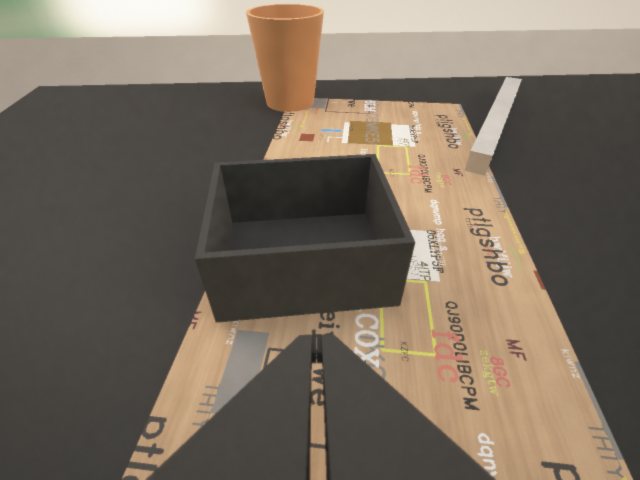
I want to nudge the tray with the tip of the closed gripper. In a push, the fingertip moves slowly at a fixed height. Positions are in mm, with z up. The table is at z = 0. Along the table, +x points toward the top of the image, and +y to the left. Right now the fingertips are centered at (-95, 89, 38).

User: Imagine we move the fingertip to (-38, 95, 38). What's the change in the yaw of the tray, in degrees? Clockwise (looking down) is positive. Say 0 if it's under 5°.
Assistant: 0

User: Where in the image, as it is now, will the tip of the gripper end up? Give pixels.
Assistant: (306, 249)

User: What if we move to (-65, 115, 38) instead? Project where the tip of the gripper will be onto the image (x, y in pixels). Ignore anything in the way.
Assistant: (264, 287)
